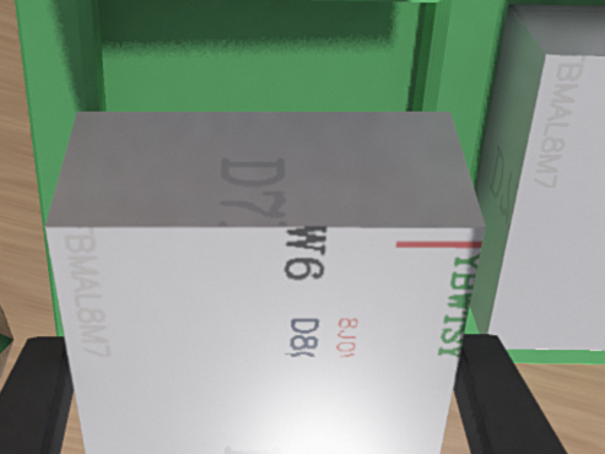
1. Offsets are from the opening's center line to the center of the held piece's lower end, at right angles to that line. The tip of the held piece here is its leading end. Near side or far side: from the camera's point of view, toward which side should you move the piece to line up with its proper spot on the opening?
Near side
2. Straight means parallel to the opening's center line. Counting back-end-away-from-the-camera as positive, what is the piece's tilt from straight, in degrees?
6 degrees
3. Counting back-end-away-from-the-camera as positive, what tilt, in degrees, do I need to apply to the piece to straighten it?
-6 degrees
